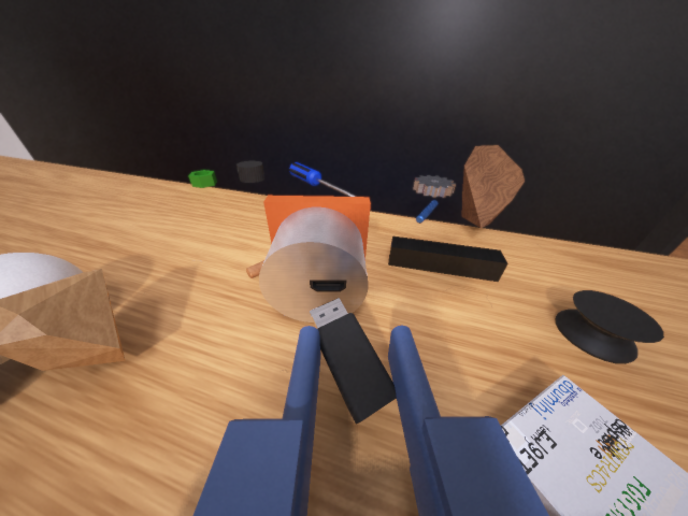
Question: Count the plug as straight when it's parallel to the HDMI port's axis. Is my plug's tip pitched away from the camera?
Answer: No.

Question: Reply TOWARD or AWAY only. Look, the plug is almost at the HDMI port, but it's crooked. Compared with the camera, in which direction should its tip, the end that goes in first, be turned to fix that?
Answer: AWAY

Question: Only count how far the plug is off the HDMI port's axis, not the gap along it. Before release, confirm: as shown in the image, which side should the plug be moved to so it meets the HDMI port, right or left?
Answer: Right

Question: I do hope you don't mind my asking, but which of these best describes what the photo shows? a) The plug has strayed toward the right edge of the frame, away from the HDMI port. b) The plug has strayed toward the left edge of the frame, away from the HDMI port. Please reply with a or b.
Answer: b

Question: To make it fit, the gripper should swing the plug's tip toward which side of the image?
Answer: Right

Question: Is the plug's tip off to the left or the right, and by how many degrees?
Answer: The left, 29°

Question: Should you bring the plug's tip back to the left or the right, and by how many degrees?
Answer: The right, 29°

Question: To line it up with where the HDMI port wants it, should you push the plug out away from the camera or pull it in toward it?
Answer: Pull in
